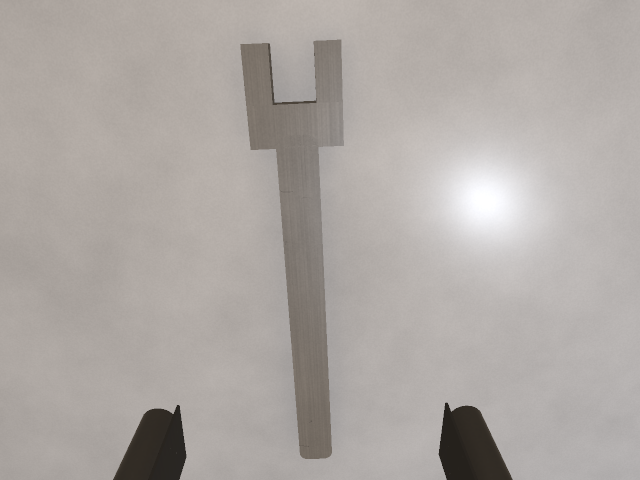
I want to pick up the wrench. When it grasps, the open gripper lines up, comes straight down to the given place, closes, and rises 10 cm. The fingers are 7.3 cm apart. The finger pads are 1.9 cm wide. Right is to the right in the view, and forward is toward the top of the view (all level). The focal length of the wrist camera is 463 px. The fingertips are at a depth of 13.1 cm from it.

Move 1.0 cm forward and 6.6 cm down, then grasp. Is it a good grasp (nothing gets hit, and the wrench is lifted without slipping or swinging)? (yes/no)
no

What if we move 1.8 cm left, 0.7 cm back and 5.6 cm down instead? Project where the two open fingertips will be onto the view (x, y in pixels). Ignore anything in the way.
(175, 339) and (357, 338)

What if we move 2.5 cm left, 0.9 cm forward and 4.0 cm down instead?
(137, 327) and (343, 326)
